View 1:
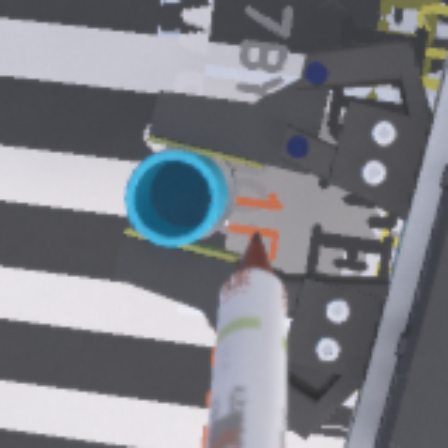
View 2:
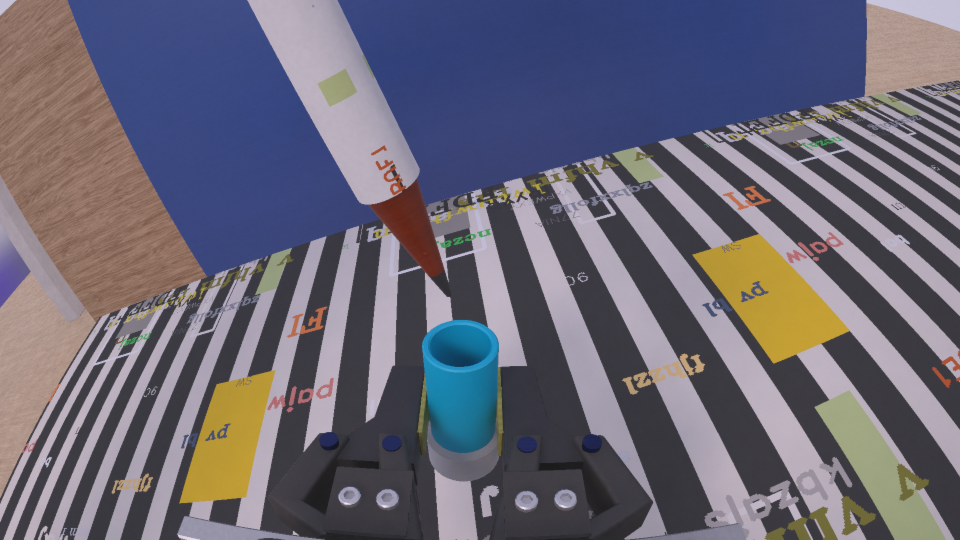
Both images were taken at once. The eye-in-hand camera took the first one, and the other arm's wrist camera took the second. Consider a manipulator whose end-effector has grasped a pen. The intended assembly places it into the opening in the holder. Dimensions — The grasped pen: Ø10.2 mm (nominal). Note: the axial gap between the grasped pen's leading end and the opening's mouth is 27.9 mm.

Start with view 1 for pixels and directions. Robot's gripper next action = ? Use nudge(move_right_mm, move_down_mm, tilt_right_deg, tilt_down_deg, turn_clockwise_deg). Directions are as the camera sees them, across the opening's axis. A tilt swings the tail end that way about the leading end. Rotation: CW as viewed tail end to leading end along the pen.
nudge(-16.6, -5.1, 0, -21, 0)
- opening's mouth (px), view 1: [172, 198]
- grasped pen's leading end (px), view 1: [256, 234]
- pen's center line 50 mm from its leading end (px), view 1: [248, 386]
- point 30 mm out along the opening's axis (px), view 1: [156, 205]
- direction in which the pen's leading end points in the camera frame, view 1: [0.01, -0.52, 0.85]
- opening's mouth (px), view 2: [460, 343]
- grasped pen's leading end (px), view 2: [449, 295]
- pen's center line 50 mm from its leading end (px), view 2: [304, 23]
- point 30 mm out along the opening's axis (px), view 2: [457, 233]
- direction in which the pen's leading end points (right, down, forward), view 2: [0.34, 0.72, 0.60]
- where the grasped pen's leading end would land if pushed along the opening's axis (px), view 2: [454, 399]
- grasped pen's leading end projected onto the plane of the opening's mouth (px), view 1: [260, 225]
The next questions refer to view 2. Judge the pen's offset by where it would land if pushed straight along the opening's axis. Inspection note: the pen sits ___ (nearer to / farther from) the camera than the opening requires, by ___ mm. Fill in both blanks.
Nearer to, 17.3 mm
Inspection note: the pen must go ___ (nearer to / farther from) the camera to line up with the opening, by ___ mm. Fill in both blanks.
Farther from, 17.3 mm
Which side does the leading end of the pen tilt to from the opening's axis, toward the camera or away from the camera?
away
